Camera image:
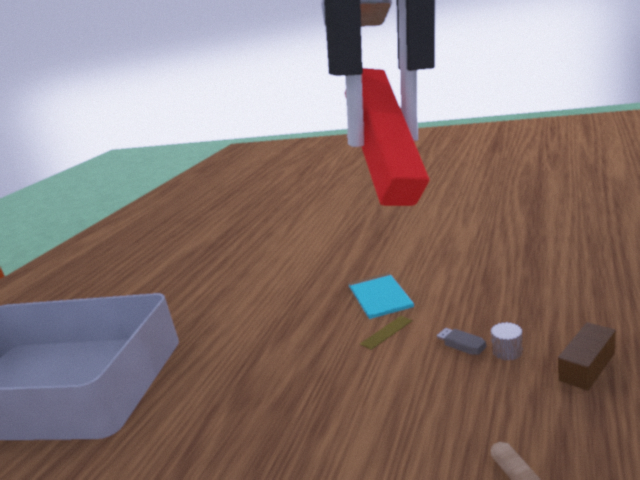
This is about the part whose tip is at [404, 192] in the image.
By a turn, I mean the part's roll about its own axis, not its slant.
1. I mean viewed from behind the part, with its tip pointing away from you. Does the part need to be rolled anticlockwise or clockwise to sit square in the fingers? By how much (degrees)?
9 deg clockwise
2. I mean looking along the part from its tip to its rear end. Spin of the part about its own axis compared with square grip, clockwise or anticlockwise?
clockwise
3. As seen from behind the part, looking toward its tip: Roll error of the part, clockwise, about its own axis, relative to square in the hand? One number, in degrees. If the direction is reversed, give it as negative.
-9
